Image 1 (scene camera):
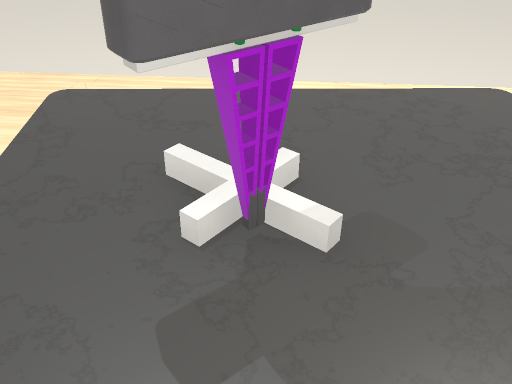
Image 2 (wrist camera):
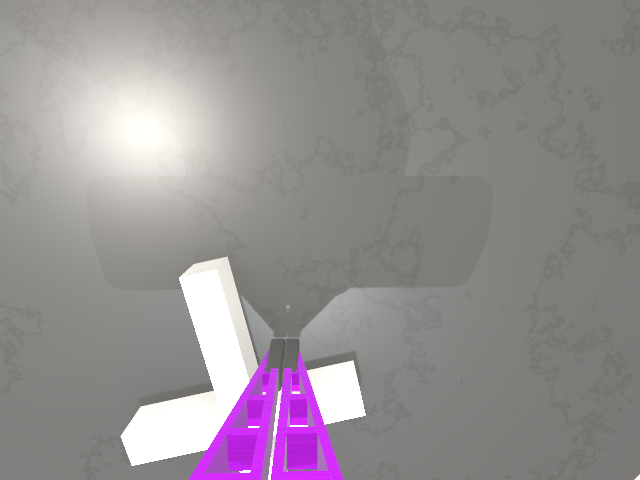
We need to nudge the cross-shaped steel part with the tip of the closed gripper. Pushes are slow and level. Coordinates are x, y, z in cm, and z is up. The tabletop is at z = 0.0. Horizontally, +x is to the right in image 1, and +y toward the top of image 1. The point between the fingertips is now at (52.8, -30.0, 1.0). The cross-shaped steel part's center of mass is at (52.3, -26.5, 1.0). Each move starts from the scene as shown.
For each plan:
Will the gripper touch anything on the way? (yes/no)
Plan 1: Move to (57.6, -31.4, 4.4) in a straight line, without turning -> no
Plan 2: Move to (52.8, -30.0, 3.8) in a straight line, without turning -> no
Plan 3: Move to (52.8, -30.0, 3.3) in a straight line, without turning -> no
